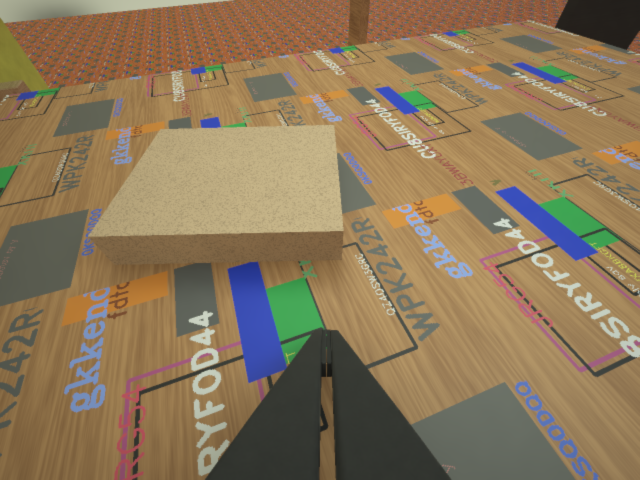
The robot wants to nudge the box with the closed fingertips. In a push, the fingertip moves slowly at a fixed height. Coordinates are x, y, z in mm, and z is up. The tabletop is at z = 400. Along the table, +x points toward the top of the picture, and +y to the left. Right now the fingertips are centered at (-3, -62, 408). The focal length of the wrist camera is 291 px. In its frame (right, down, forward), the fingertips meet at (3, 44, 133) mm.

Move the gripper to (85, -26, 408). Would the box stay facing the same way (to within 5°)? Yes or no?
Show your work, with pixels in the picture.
The push goes from (326, 335) to (269, 205).
In the picture, it goes mostly up.
The center of mass is at (238, 185). Projected to the push's height, it's at (240, 190).
The push's line passes right of the center of mass.
Pushing up, right of the center of mass, turns it counterclockwise.
Answer: No

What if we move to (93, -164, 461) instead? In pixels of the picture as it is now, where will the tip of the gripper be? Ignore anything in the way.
(516, 116)

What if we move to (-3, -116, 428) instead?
(459, 314)
